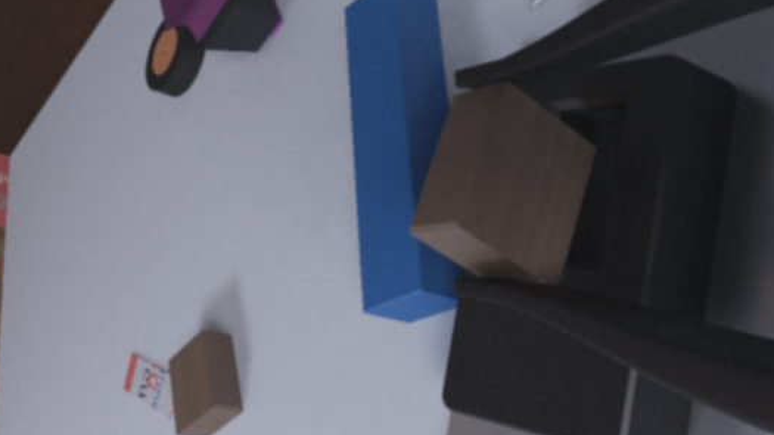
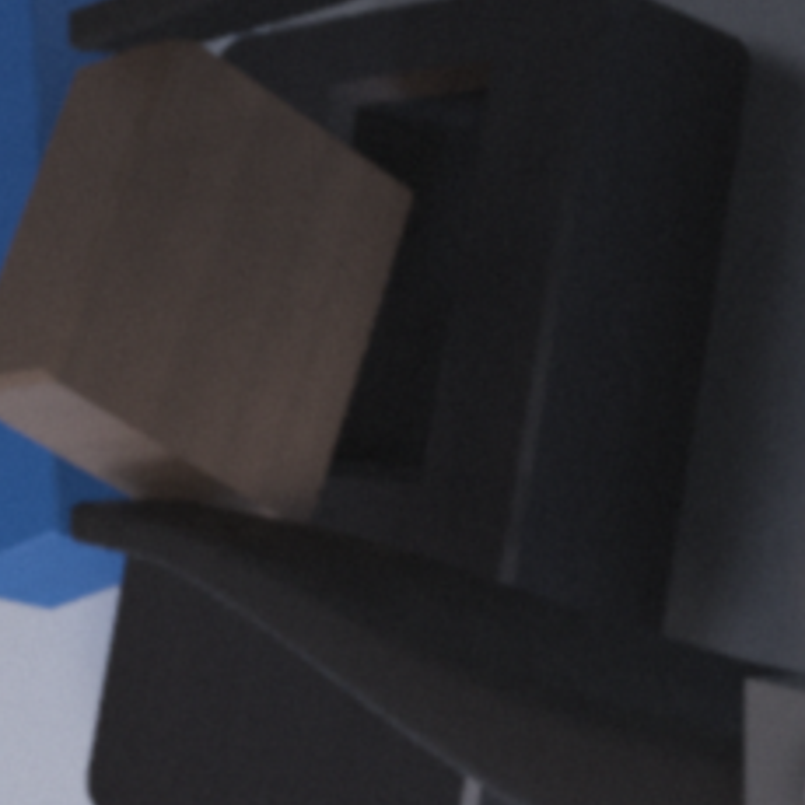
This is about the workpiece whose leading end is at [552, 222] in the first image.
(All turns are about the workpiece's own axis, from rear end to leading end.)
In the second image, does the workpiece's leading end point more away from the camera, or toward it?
away

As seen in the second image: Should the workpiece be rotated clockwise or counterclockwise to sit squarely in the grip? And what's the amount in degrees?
clockwise, 7 degrees

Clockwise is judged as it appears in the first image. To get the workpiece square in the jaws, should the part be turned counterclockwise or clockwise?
clockwise
